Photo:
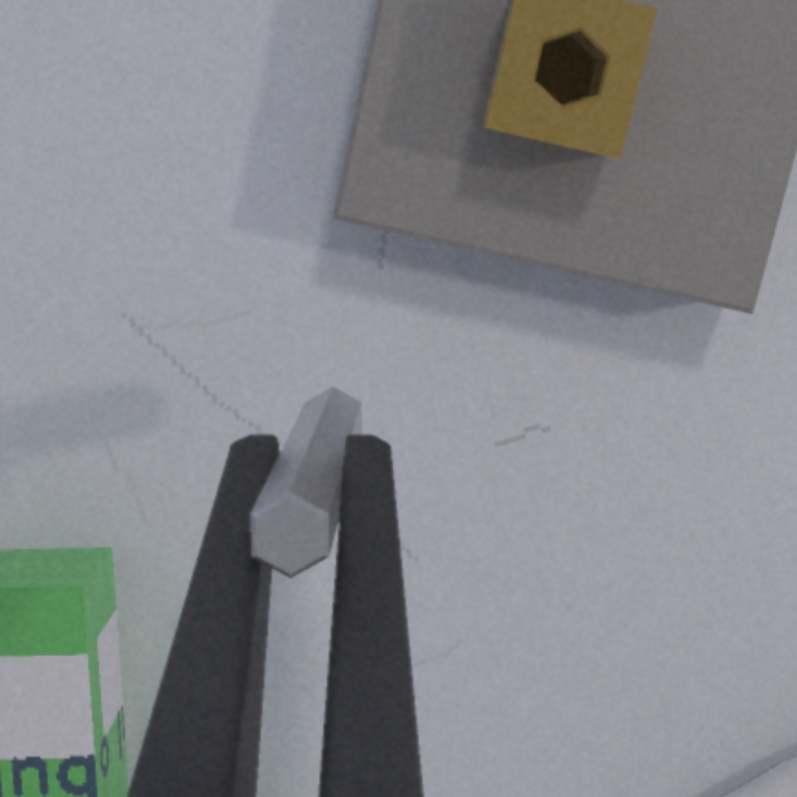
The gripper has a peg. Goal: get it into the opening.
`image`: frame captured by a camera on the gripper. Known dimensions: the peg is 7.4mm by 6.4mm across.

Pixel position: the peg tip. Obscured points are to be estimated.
(333, 417)
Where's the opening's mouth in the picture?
(571, 68)
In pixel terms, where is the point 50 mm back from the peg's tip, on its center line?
(290, 533)
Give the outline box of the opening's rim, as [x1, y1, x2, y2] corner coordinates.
[535, 31, 606, 104]
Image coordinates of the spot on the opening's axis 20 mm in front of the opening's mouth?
(586, 63)
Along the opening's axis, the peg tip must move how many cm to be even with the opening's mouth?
Can't tell exactly from nearly end-on: probably 0.00 to 0.90 cm. A look from the side would settle it.
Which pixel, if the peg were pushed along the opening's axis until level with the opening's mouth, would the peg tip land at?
(333, 417)
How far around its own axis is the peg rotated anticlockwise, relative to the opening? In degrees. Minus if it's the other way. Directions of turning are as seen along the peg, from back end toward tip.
13
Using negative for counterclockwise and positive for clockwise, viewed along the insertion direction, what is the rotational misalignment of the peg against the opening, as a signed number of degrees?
-13°
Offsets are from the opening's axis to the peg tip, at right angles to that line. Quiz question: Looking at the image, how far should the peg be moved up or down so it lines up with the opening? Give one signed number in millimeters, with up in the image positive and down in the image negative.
+38.9 mm
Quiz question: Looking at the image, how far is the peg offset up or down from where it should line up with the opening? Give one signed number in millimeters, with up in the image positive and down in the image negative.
-38.9 mm
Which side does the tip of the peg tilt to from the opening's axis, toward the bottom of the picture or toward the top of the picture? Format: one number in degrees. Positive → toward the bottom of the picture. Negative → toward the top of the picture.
0
